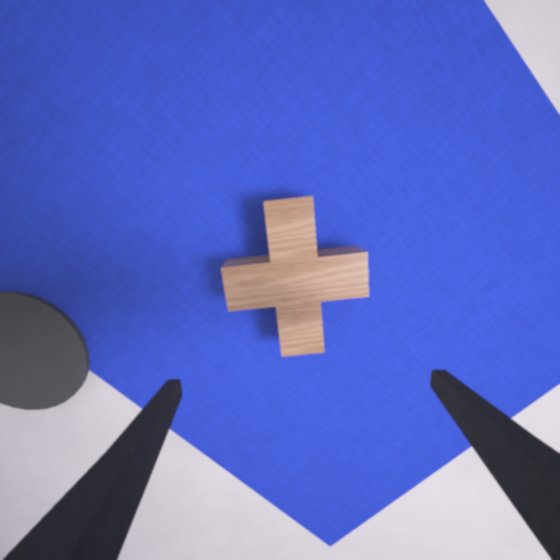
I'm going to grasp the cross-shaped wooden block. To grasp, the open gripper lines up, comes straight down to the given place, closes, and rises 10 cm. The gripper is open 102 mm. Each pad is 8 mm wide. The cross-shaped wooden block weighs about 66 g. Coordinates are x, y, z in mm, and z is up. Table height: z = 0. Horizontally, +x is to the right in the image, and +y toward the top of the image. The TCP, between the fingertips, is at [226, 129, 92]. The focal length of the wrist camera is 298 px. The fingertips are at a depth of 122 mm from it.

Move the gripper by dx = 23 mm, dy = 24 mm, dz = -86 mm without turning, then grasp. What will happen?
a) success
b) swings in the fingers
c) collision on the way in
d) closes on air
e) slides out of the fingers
c

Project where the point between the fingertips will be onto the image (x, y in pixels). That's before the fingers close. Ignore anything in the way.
[328, 272]
